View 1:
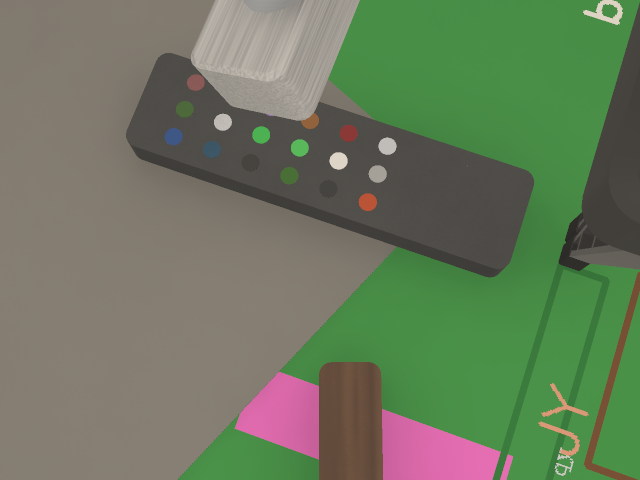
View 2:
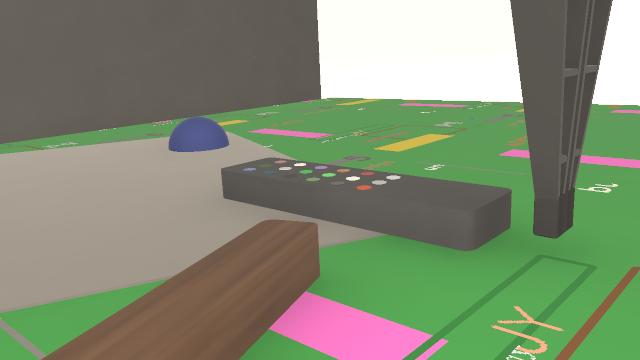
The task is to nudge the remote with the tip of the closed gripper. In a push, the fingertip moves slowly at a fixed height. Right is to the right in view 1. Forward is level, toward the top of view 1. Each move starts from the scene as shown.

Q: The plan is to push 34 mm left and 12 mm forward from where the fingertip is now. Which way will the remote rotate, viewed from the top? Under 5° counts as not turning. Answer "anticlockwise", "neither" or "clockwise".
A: neither

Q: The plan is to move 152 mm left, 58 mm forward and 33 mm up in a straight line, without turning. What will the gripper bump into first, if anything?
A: The remote

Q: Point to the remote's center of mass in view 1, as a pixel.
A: (328, 164)

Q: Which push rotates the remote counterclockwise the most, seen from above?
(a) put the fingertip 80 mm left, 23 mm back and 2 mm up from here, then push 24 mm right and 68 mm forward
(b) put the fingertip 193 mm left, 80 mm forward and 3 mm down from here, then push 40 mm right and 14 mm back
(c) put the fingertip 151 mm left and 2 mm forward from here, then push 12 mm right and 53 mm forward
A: (a)

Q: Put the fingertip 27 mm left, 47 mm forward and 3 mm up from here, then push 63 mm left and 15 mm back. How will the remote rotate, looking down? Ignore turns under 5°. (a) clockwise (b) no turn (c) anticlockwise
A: a

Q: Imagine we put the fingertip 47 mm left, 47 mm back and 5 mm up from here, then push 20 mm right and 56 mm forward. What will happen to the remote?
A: It slides, and turns counterclockwise by about 15° (seen from above).

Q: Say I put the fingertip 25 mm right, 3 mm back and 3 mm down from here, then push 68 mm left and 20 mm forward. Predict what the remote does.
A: It slides along with almost no turn.

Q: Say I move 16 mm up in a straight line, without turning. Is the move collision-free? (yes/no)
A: yes

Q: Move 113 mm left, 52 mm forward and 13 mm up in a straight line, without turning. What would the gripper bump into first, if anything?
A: The remote

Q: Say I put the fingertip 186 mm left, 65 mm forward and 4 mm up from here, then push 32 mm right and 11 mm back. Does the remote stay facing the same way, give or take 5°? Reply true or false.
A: true
